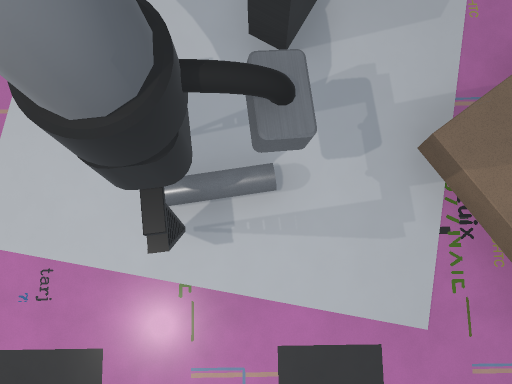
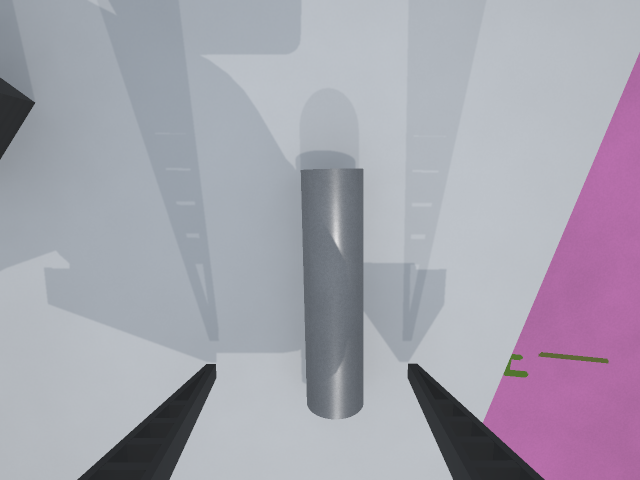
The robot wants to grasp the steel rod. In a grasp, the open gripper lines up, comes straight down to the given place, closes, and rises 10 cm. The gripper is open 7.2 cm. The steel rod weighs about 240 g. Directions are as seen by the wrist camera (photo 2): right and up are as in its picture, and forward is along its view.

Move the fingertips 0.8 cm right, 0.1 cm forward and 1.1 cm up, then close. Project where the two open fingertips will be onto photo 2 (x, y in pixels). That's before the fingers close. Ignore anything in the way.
[238, 341] and [428, 341]

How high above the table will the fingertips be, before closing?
0.6 cm

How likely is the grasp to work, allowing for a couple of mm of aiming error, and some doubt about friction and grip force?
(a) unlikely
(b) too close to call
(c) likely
c
